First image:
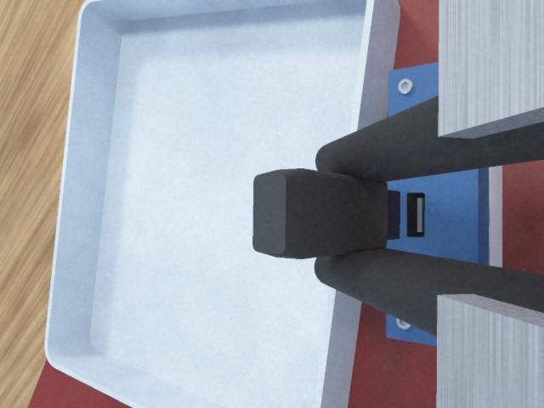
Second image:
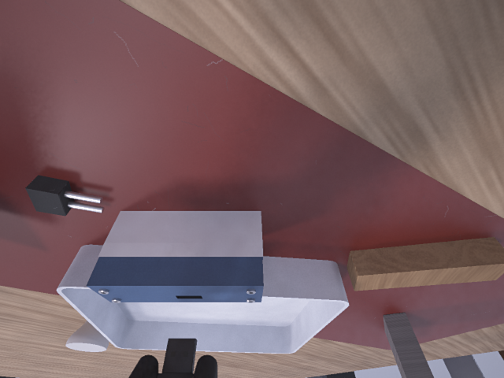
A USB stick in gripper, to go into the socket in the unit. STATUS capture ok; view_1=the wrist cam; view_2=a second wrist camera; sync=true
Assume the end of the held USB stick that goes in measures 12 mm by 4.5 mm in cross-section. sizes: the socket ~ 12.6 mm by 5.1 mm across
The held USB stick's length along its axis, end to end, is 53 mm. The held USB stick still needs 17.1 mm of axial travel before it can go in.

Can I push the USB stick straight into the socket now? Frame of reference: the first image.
Yes. It's lined up and straight, so slide it straight in.
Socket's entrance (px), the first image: x=415, y=214
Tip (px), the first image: x=391, y=214
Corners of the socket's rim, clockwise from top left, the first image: x=406, y=192, x=424, y=192, x=424, y=237, x=406, y=237
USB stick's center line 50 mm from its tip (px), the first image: x=278, y=213
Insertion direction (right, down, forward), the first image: [0.58, 0.02, 0.81]
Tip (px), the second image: x=183, y=338
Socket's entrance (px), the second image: x=189, y=297
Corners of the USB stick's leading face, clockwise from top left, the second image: x=168, y=338, x=195, y=338, x=197, y=339, x=170, y=339
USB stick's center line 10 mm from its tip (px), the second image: x=178, y=367
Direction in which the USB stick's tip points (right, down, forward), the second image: [0.00, -0.74, 0.67]
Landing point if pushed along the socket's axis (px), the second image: x=189, y=297
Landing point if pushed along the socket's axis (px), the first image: x=414, y=215
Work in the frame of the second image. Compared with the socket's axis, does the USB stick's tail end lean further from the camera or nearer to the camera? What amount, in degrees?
0.0°
